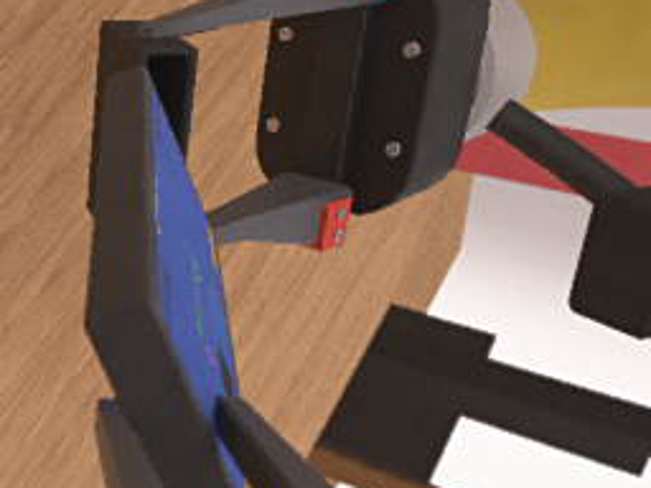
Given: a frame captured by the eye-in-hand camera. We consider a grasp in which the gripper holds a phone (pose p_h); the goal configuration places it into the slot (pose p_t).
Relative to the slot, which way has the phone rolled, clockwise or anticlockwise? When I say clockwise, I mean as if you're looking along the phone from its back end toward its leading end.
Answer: Anticlockwise
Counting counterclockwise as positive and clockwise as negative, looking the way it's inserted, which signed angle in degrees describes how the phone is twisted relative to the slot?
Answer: 26°
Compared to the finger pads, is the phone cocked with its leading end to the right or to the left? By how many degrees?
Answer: 14 deg right
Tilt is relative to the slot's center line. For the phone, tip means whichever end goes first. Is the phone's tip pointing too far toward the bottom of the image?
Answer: No
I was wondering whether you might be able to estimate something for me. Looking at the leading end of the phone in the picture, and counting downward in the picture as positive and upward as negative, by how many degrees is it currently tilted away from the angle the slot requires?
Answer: -5°
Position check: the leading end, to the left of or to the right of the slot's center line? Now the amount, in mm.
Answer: 0.4 mm right
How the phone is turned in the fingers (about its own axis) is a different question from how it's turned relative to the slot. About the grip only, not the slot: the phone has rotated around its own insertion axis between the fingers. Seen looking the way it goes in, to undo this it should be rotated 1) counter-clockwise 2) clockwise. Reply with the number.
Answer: 2
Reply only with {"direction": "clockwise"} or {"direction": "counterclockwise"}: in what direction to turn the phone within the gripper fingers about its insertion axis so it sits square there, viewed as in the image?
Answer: {"direction": "clockwise"}
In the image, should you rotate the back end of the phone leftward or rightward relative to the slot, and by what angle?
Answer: Rightward, 14°
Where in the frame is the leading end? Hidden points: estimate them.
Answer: (162, 163)
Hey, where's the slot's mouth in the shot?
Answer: (158, 160)
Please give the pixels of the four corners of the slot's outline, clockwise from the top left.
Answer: (147, 56), (190, 55), (169, 256), (128, 257)
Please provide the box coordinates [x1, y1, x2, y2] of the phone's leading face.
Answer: [104, 62, 218, 257]
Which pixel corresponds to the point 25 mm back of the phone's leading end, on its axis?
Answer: (164, 199)
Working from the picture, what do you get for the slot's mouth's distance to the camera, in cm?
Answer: 29.2 cm
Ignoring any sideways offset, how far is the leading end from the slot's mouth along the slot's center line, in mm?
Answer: 3.1 mm
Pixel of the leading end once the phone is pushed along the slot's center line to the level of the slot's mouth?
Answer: (159, 160)
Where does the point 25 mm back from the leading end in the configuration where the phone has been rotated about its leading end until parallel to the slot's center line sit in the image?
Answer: (190, 191)
